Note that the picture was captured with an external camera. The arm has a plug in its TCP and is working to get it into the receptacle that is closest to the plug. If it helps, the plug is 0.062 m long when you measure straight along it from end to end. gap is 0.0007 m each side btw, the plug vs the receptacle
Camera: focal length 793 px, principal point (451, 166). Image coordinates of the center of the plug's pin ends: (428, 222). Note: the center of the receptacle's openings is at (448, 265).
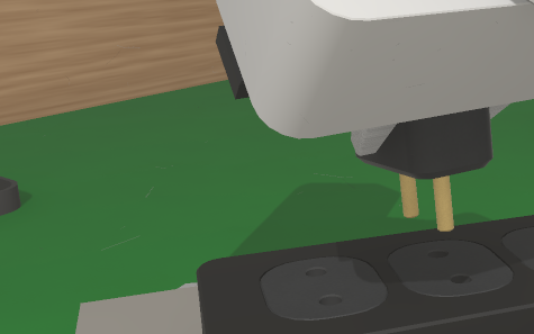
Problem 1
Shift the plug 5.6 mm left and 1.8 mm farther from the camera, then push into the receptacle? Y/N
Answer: No. That move goes the wrong way. Tilt the plug's top 5° right and 4° closer to the camera, pivoting on its tip. Twist it 11° clockwise, as seen from its top. Move the plug 5.6 mm right and 1.8 mm farther from the camera. Then guide it straight in.
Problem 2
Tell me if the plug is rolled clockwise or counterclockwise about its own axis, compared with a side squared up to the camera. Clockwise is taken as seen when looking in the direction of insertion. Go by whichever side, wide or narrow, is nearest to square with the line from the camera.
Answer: Counterclockwise
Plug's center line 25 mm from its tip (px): (419, 133)
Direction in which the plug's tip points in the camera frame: [0.09, 0.97, 0.21]
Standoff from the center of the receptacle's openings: 13.4 mm
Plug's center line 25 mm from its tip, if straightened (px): (426, 134)
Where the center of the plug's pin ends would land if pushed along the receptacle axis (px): (428, 268)
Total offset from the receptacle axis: 5.9 mm
